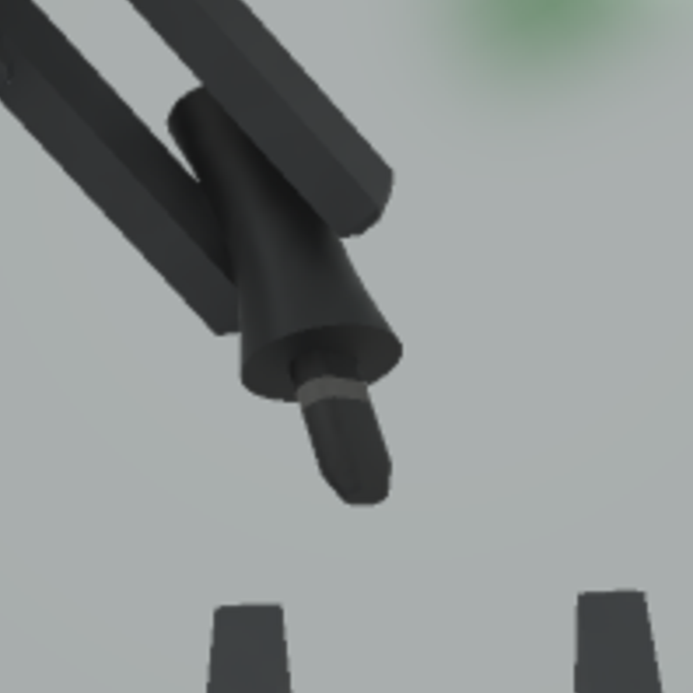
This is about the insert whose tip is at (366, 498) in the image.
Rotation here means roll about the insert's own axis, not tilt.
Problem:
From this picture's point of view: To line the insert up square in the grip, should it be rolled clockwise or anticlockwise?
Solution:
clockwise
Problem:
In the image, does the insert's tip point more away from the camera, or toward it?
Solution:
toward
